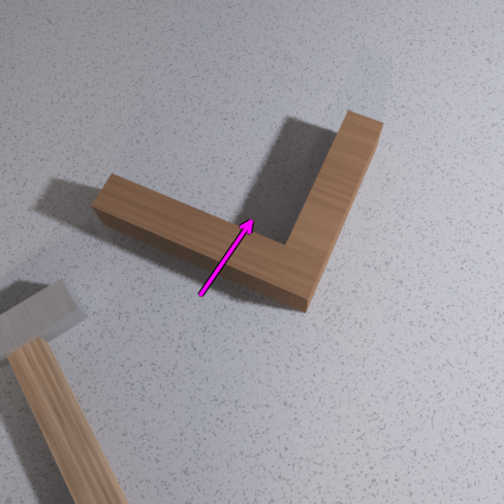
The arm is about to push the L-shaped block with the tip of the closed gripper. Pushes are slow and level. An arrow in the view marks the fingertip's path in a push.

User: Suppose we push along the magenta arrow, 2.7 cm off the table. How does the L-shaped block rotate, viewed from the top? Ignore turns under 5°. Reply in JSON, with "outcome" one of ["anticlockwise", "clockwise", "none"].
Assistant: {"outcome": "none"}
